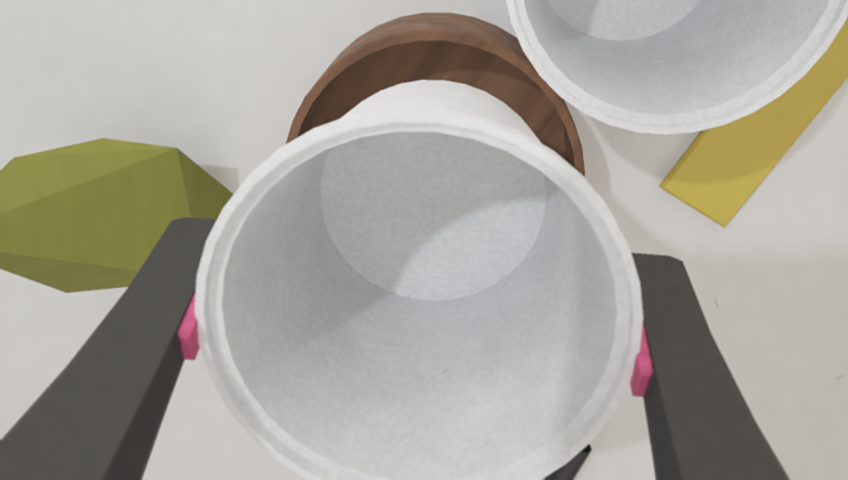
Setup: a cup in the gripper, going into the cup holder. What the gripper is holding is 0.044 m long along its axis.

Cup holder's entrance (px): (432, 184)
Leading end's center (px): (432, 197)
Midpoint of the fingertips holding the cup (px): (426, 246)
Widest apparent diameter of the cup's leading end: 236 px
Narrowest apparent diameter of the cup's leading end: 221 px
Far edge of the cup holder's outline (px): (416, 309)
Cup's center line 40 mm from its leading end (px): (418, 313)
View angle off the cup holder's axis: 19 degrees
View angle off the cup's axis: 20 degrees
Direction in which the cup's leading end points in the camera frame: [0.04, -0.39, 0.92]
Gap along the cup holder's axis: 17.7 mm
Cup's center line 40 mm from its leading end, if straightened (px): (418, 313)
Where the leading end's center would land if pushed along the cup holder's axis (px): (437, 164)
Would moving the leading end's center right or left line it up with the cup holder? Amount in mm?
Left, 0.3 mm
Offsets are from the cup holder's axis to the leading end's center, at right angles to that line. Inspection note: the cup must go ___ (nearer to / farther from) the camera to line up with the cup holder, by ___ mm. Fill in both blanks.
Farther from, 3.8 mm
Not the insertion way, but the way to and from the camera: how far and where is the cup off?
3.8 mm too close to the camera
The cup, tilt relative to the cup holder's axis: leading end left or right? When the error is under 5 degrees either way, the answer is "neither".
neither
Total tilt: 0 degrees
